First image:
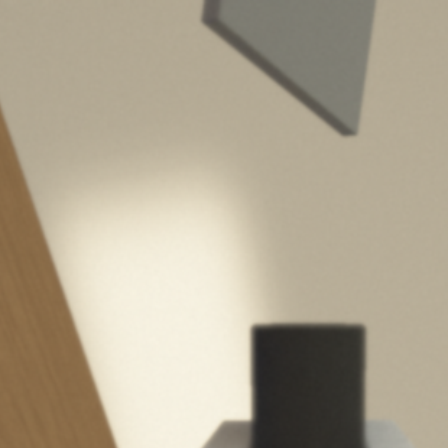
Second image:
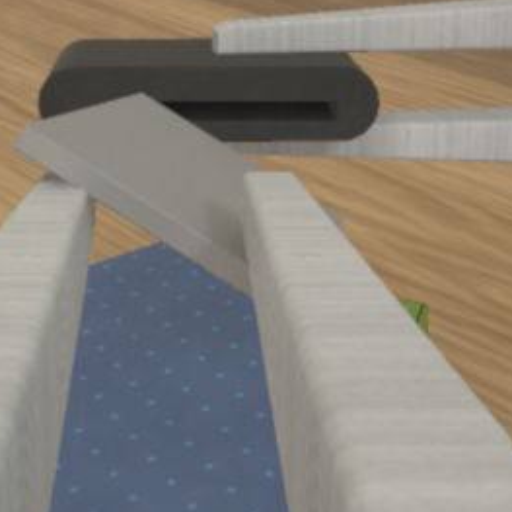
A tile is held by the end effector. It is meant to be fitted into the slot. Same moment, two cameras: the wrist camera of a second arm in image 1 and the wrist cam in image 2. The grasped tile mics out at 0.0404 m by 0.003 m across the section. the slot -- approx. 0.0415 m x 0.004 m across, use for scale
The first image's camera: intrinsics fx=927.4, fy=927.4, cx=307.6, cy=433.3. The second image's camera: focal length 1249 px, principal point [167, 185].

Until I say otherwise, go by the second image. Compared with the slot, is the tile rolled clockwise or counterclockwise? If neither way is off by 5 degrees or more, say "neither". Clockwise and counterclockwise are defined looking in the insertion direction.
clockwise
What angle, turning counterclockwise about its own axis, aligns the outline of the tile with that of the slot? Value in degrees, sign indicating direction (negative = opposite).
31
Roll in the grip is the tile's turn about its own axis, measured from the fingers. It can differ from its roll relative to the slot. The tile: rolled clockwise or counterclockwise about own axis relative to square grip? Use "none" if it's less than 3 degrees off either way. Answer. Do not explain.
clockwise
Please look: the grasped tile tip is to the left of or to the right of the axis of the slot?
left
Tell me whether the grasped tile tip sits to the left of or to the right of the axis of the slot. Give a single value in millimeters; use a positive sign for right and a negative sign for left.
-1.3
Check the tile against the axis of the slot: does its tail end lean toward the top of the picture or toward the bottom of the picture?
up
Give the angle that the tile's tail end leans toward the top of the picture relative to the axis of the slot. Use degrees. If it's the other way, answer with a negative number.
8
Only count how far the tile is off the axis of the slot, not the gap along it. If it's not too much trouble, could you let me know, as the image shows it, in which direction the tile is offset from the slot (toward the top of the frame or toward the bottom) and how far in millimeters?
Toward the bottom of the frame, 1.7 mm
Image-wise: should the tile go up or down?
Up
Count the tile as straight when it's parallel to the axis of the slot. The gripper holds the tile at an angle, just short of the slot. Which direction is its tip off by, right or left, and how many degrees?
Right, 8 degrees
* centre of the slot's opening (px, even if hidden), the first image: [299, 326]
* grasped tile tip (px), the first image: [288, 86]
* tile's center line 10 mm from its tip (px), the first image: [297, 22]
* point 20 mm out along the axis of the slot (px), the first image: [299, 194]
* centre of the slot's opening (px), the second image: [234, 110]
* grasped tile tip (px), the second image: [237, 162]
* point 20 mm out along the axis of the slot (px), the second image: [239, 132]
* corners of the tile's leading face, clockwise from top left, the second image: [142, 92], [342, 218], [333, 232], [133, 107]
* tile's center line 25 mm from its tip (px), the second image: [223, 178]
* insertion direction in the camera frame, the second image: [0.00, -0.25, 0.97]
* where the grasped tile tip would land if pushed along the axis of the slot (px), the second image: [227, 119]
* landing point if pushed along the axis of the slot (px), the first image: [288, 326]
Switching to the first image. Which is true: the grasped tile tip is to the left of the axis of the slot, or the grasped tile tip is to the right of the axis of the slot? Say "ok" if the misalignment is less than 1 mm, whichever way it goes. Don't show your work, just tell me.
left
